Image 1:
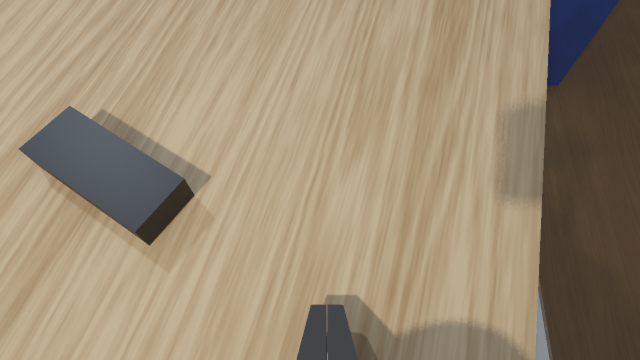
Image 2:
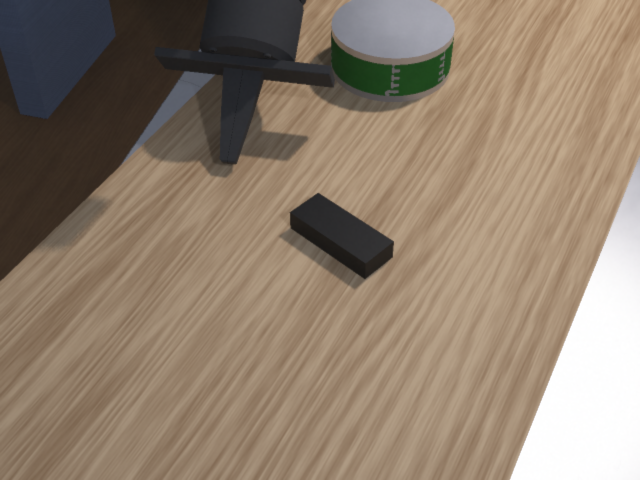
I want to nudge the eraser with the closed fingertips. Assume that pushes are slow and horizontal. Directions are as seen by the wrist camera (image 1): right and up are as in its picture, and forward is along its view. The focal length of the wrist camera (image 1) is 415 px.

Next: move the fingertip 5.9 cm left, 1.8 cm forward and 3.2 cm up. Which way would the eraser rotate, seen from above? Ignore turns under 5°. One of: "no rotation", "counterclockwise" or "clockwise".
no rotation
